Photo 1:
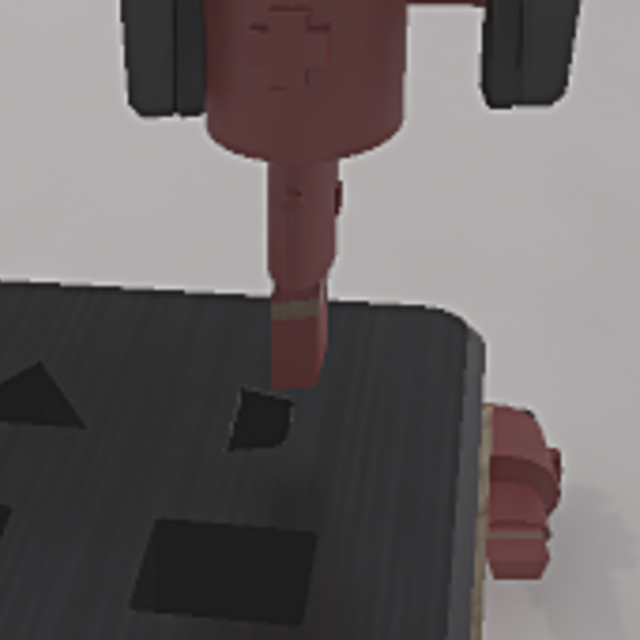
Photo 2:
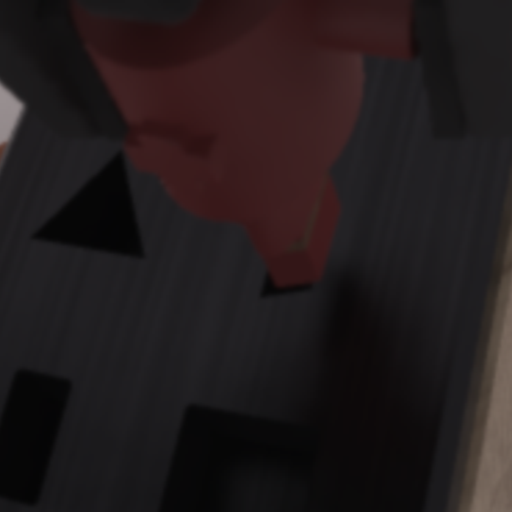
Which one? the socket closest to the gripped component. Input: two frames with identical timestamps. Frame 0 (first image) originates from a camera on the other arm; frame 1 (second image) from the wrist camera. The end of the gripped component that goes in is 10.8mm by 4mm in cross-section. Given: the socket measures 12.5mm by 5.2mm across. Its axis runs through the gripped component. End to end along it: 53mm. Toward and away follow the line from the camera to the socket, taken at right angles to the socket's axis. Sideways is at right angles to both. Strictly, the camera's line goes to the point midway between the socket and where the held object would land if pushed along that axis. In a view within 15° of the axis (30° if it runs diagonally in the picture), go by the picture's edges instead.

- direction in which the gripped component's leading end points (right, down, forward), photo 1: [0.07, 0.88, 0.47]
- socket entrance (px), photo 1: (261, 419)
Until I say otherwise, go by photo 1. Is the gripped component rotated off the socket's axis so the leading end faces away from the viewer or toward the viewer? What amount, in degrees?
toward, 1°
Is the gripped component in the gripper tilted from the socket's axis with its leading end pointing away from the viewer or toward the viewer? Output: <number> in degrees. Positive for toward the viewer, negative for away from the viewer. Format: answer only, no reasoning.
1
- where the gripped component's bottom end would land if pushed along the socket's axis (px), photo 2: (324, 275)
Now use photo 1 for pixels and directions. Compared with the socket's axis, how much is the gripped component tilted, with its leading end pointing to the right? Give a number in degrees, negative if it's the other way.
1
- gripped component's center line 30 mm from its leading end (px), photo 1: (305, 54)
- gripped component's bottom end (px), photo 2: (311, 242)
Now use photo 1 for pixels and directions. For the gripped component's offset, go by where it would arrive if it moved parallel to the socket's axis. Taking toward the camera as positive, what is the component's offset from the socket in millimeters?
3.1 mm
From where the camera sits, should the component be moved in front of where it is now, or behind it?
behind
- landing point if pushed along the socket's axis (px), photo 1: (298, 436)
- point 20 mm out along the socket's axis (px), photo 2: (256, 149)
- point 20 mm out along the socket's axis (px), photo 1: (266, 230)
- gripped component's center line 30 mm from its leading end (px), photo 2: (240, 58)
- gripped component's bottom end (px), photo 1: (300, 365)
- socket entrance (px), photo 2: (297, 246)
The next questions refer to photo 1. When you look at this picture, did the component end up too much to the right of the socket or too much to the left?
right
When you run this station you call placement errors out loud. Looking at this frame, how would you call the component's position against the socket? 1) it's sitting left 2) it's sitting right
2
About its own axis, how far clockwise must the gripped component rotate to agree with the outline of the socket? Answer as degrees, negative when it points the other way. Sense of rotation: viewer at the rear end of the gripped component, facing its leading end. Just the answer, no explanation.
-1
